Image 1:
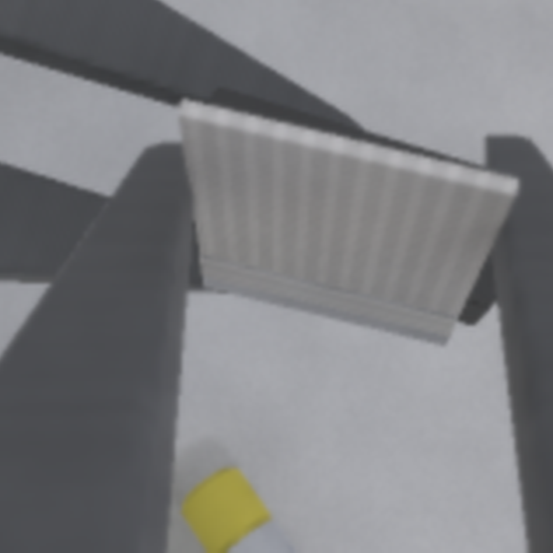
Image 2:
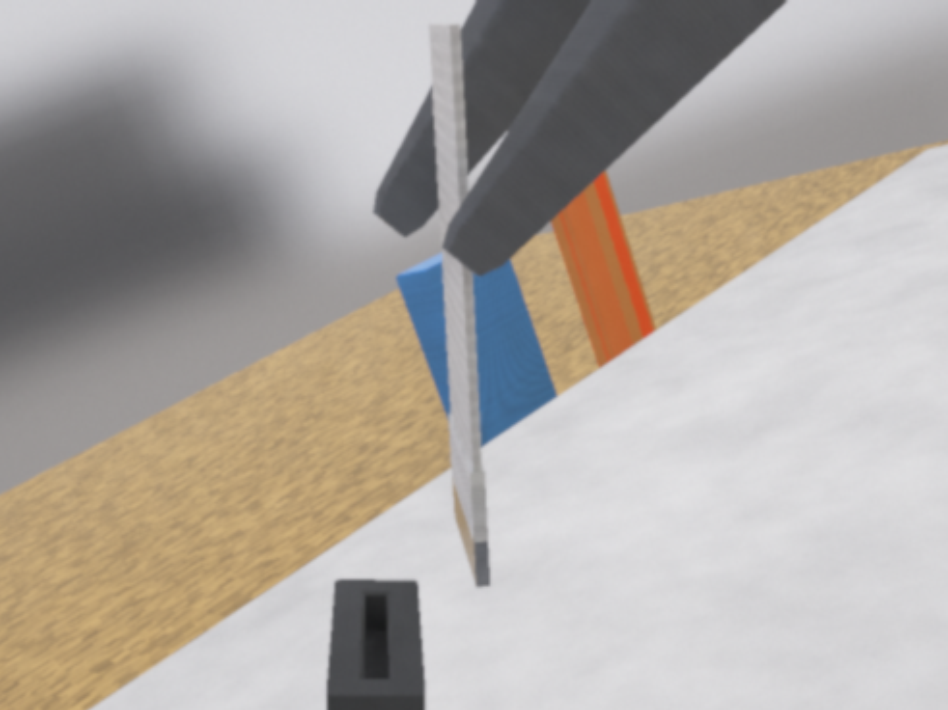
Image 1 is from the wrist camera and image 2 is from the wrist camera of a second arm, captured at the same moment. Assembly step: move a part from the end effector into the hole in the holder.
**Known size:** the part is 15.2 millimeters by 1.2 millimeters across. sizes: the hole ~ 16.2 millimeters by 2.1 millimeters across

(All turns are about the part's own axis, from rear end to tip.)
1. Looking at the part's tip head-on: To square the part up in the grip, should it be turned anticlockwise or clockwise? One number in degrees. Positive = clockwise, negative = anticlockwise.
14
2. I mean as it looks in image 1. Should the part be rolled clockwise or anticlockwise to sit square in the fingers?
anticlockwise
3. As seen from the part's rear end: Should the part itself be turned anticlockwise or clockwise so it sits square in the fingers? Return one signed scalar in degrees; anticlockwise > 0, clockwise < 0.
14
